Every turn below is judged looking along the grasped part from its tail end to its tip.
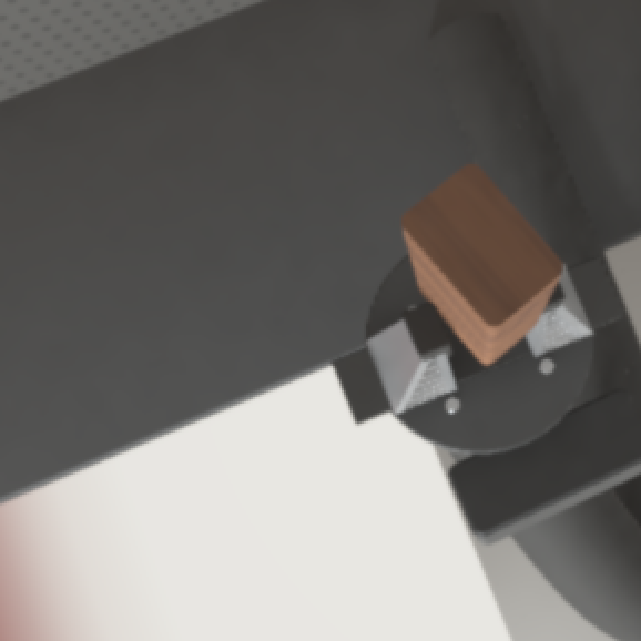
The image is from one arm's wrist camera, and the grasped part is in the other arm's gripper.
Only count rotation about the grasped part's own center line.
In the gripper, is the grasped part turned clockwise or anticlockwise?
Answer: Clockwise
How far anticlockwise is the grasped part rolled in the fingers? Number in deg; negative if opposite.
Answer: -18.3
